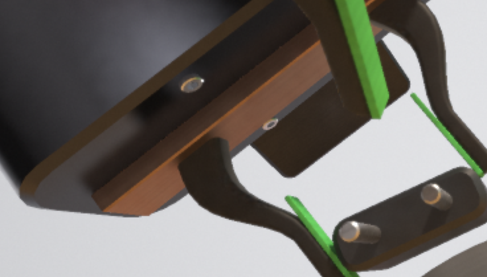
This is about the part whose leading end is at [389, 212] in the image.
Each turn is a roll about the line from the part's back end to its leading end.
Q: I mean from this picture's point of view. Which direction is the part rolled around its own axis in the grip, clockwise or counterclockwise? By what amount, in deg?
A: Clockwise, 16°
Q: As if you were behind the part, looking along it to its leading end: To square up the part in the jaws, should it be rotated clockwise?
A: Yes
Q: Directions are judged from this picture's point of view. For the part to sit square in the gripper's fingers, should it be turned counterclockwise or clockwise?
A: Counterclockwise
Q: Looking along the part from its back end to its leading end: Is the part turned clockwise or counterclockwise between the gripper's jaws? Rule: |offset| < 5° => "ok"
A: Counterclockwise
